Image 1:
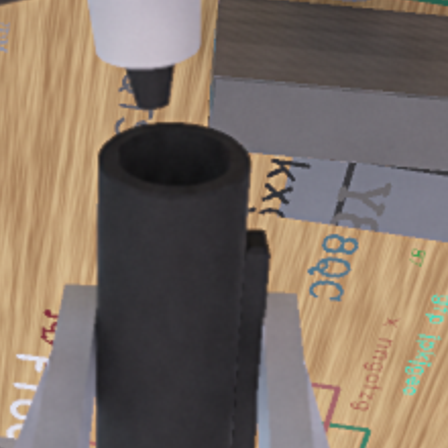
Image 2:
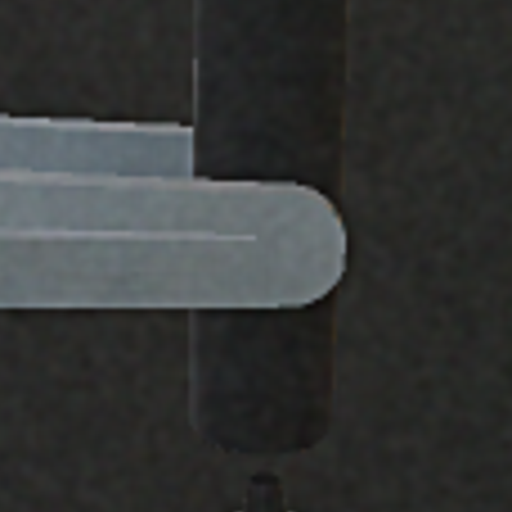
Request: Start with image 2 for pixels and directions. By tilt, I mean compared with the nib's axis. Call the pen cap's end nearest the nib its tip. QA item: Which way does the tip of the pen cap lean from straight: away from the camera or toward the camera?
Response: The tip leans 6° away from the camera.

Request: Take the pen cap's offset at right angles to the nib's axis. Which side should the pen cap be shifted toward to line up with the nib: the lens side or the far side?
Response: the lens side

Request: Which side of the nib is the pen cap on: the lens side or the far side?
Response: the far side
